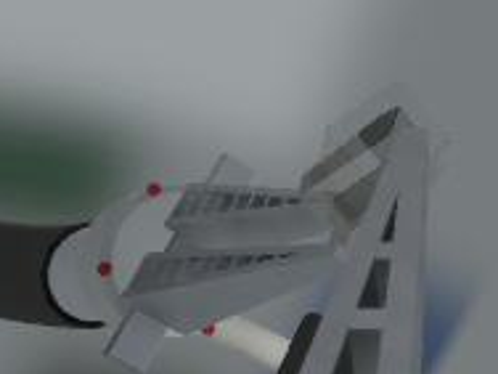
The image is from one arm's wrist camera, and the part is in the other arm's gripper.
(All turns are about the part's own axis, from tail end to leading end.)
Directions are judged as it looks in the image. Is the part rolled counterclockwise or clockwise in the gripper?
Clockwise

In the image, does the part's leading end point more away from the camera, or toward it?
Toward

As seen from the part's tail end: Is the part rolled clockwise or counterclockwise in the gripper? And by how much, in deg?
Counterclockwise, 27°

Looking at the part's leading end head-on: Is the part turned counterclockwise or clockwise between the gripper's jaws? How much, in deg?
Clockwise, 27°

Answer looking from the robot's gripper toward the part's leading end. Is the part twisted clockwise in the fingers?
No
